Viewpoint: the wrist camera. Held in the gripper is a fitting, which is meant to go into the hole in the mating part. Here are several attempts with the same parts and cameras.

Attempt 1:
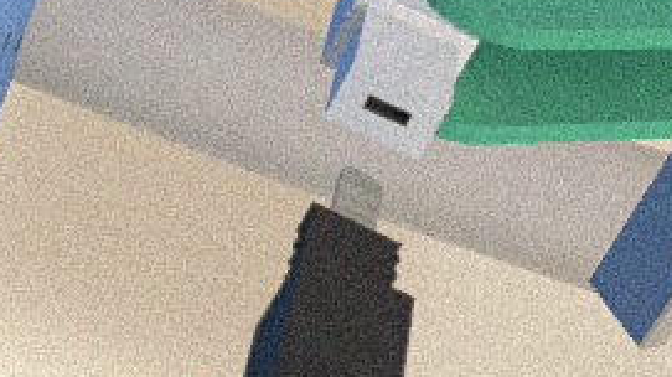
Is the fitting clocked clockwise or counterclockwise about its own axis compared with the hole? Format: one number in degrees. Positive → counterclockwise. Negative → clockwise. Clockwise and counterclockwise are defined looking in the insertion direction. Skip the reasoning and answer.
-2
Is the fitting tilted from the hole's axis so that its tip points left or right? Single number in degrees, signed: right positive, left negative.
0
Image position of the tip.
(361, 176)
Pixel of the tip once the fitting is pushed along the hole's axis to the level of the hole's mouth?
(366, 150)
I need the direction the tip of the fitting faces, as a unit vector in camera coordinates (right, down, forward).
[0.10, -0.56, 0.82]

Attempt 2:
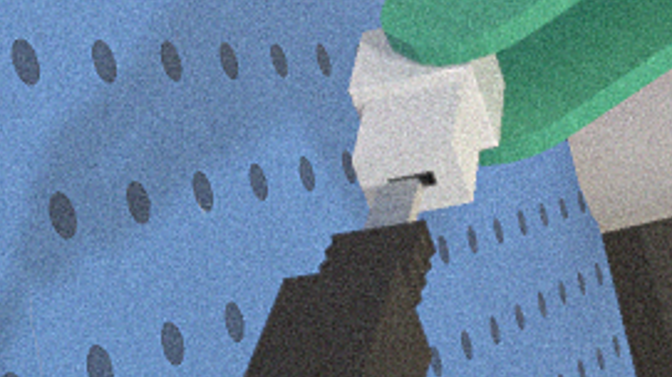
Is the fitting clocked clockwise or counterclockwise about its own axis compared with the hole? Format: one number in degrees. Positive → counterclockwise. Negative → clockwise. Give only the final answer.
0
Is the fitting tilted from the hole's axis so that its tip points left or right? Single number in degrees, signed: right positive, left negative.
5
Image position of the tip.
(403, 184)
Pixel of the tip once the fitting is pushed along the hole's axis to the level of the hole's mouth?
(406, 166)
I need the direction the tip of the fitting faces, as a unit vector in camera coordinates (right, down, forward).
[0.19, -0.54, 0.82]

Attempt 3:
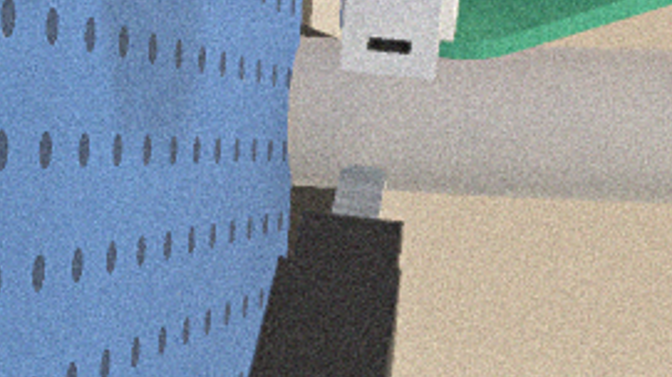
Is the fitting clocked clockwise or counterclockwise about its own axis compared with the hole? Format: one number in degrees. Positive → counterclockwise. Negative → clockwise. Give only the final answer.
0
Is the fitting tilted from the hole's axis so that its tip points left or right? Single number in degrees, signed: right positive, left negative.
0
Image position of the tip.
(364, 170)
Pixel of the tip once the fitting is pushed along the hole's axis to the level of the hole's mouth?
(389, 45)
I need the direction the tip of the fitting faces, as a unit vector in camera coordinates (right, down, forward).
[0.10, -0.57, 0.81]

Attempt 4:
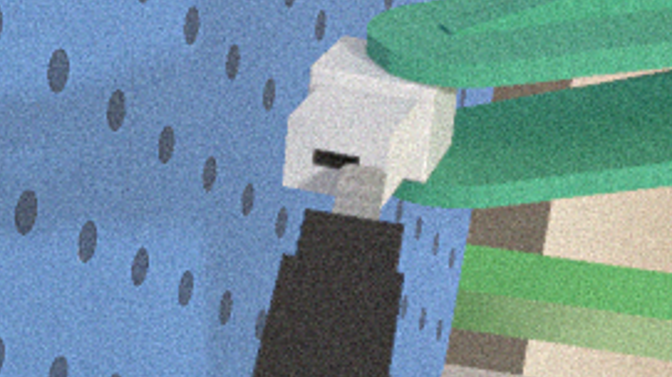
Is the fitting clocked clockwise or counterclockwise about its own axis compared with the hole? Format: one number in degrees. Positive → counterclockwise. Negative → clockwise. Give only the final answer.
-4
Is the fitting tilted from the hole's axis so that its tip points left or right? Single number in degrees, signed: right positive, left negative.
-9
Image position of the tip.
(364, 170)
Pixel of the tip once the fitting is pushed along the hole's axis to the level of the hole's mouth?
(366, 168)
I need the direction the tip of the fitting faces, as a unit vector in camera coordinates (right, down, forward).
[0.10, -0.57, 0.81]

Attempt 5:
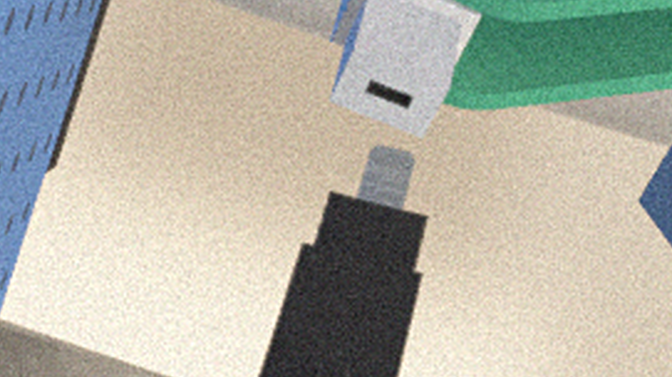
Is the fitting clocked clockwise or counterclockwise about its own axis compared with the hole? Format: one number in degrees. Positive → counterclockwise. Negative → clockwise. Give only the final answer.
11
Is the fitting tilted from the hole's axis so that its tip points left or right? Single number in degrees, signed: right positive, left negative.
2
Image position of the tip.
(394, 152)
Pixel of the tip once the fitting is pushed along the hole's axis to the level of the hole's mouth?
(408, 87)
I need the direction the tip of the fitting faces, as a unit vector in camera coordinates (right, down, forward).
[0.17, -0.61, 0.77]

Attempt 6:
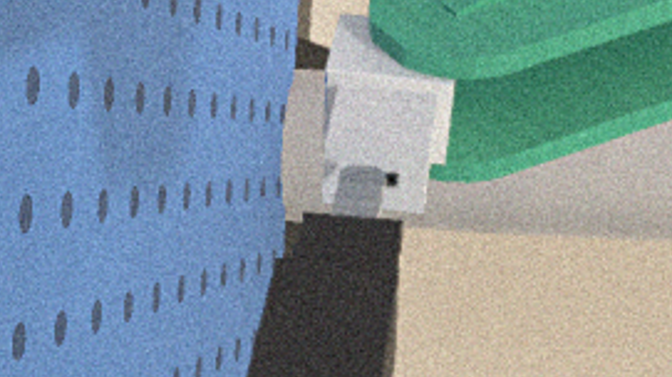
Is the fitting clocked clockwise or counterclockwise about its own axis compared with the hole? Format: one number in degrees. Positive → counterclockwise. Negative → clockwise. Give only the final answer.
2
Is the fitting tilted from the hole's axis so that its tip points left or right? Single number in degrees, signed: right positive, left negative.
0
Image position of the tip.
(364, 170)
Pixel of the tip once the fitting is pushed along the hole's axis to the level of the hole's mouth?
(369, 146)
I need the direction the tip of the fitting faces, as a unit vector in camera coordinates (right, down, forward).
[0.10, -0.57, 0.81]

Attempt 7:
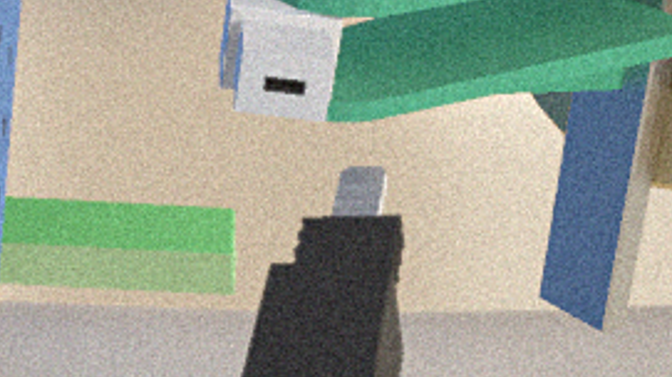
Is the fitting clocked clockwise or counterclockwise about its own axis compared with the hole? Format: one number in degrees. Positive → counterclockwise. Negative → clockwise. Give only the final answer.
15
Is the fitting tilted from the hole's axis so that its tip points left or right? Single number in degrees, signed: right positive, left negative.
12
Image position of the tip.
(365, 170)
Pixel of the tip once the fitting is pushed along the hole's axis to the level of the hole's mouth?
(344, 74)
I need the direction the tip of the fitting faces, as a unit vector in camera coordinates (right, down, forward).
[0.10, -0.57, 0.81]
